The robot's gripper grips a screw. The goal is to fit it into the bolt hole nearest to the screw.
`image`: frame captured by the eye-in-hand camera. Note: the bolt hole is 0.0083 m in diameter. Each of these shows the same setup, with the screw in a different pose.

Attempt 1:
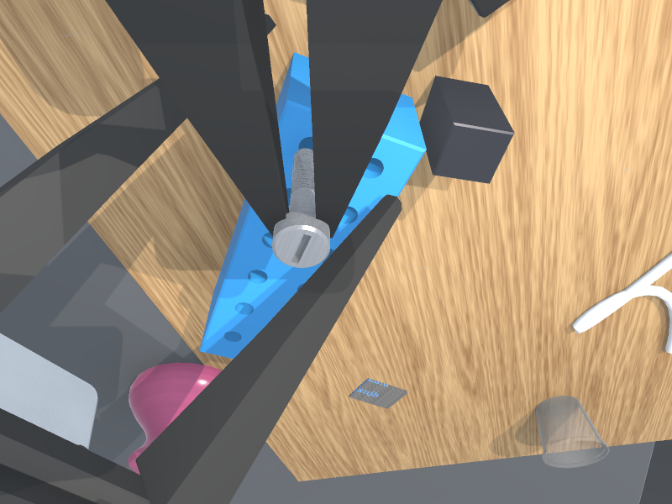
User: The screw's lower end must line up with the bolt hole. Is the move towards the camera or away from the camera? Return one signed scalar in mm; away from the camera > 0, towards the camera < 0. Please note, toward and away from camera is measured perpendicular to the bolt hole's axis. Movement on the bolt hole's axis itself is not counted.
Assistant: -2.1

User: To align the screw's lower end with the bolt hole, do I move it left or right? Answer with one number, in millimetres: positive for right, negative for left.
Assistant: 1.5
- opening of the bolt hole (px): [311, 148]
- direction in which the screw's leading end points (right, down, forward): [0.00, -0.68, 0.73]

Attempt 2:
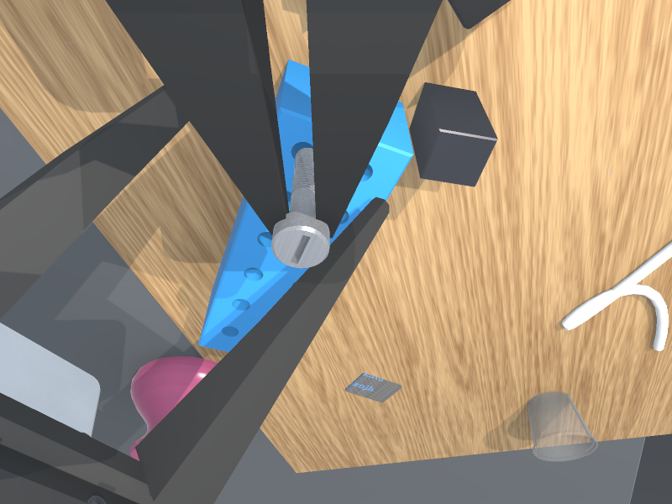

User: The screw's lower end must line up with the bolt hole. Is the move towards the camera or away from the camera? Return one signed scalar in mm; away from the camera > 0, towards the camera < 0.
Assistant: 3.6

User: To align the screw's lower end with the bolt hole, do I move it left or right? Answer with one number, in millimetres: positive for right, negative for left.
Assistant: -1.6
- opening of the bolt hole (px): [303, 152]
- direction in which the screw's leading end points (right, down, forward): [0.02, -0.69, 0.72]

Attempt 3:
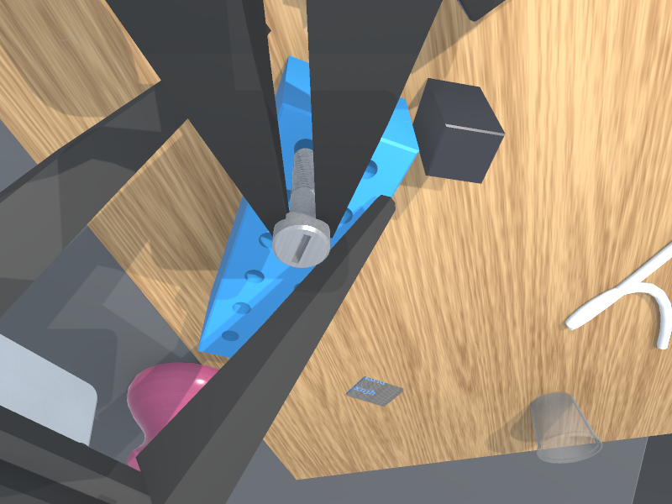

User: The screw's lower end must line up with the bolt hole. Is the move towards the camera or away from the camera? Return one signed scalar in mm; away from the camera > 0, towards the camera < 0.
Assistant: 0.0

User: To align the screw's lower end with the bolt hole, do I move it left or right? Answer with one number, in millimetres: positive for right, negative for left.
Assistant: 0.0
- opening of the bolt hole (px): [306, 149]
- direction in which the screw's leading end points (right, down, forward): [0.00, -0.68, 0.73]

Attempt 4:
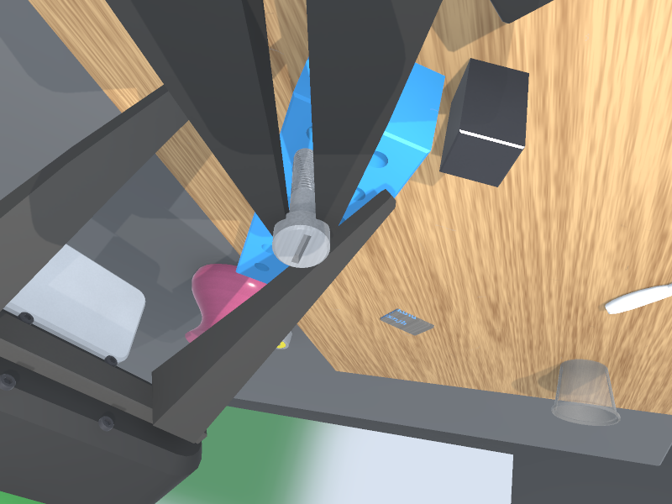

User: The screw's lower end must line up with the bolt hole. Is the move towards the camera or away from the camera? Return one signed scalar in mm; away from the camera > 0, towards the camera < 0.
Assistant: 0.6

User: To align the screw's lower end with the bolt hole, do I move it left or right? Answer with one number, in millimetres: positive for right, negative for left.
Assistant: 1.2
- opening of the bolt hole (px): [318, 135]
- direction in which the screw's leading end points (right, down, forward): [0.00, -0.68, 0.73]

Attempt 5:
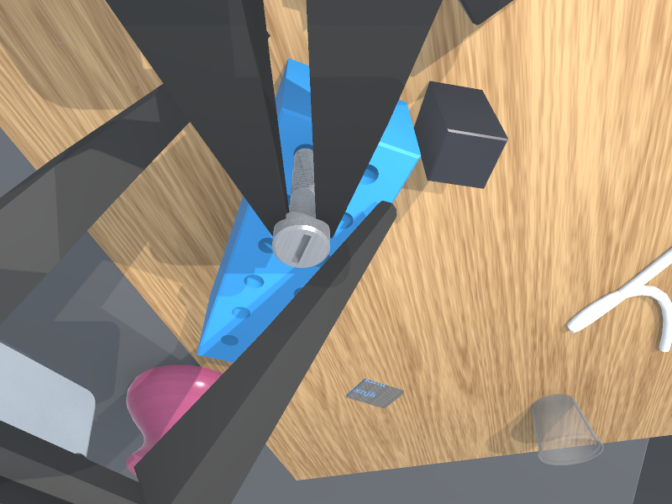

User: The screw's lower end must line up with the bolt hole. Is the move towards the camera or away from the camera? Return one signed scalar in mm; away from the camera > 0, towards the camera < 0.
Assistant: 0.0

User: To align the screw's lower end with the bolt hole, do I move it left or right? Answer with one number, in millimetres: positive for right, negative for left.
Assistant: 0.1
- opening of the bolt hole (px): [306, 154]
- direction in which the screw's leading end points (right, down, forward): [0.00, -0.68, 0.73]

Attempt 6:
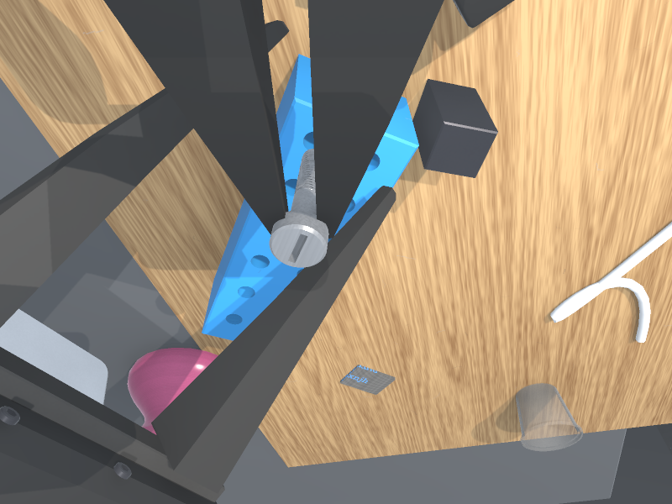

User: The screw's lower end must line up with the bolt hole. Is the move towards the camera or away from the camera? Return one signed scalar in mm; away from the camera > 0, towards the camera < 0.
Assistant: 4.4

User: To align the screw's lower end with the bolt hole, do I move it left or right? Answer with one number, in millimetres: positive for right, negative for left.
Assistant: 0.0
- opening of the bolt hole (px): [314, 141]
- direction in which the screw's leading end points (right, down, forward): [0.08, -0.68, 0.73]

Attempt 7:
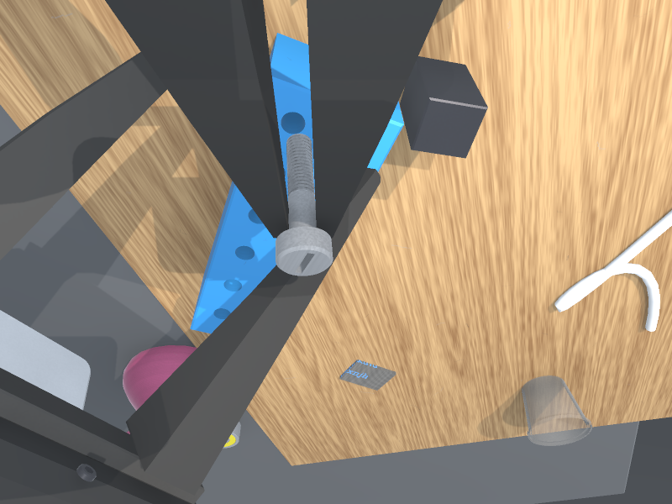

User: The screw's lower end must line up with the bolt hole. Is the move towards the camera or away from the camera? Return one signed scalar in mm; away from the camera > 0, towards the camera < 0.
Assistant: 3.0

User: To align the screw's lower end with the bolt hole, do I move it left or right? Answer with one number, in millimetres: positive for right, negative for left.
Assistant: -2.4
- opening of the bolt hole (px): [293, 123]
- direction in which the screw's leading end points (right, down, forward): [-0.06, -0.85, 0.52]

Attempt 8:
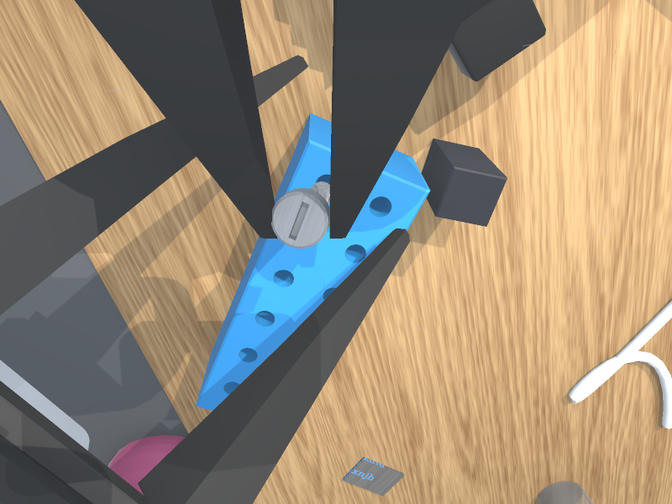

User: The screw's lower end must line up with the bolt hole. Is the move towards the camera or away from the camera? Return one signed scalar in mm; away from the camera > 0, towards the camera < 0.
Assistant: 0.9

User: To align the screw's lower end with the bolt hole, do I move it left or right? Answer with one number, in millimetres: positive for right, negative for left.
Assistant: 1.7
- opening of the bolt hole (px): [326, 185]
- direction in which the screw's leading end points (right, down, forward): [0.13, -0.28, 0.95]
